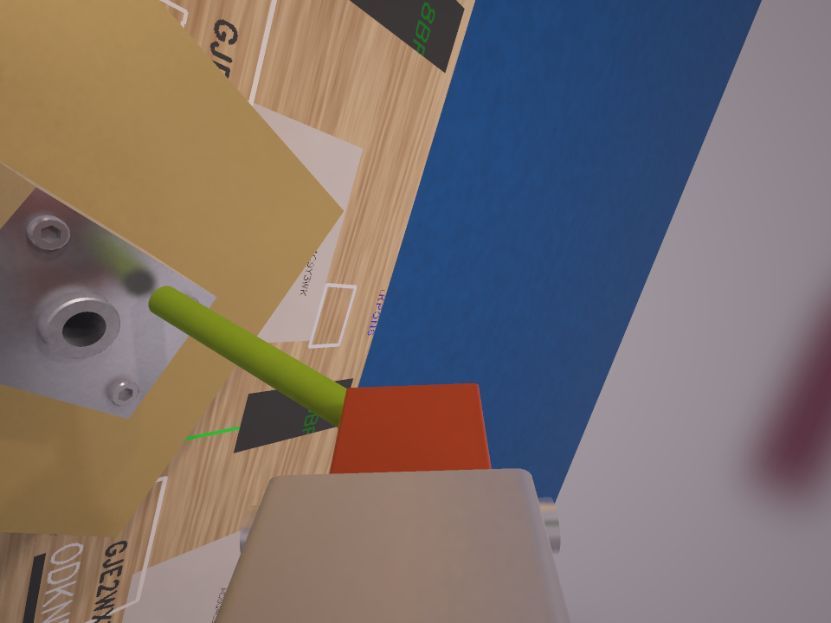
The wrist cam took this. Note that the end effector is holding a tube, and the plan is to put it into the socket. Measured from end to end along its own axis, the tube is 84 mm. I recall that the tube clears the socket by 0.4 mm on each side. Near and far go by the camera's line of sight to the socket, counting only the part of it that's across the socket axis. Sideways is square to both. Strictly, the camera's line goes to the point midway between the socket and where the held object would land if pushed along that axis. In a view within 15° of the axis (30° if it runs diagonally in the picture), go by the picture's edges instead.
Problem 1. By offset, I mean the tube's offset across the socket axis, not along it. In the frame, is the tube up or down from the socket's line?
It's up from the line in the frame.
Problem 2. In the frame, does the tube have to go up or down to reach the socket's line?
It has to go down in the frame.
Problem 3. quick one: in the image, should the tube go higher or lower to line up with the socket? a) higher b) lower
b
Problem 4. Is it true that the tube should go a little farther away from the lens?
No
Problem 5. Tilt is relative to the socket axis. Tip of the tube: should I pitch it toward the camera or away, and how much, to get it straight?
Away, 12°
